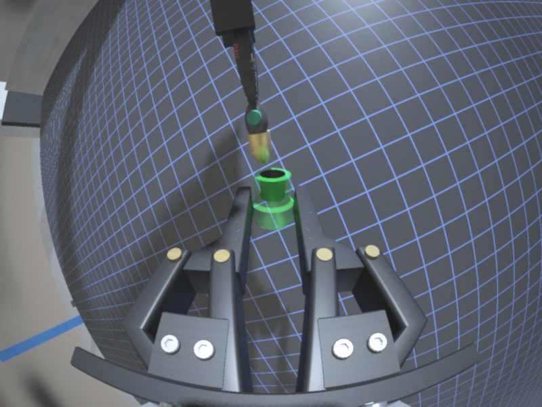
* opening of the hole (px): [272, 173]
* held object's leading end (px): [263, 161]
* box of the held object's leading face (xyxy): [258, 160, 268, 163]
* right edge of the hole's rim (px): [285, 173]
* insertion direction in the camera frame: [0.02, 0.88, 0.48]
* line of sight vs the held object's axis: 73°
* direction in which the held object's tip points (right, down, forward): [0.14, 0.87, 0.48]
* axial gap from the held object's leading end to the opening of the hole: 3.6 mm
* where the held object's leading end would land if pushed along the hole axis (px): [263, 169]
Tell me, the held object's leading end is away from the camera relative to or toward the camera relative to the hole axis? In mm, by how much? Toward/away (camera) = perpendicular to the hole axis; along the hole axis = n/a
away, 6.0 mm
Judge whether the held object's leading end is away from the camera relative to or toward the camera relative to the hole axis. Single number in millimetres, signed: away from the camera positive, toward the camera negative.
+6.0
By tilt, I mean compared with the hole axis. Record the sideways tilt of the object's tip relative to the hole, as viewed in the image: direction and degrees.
Right, 7°
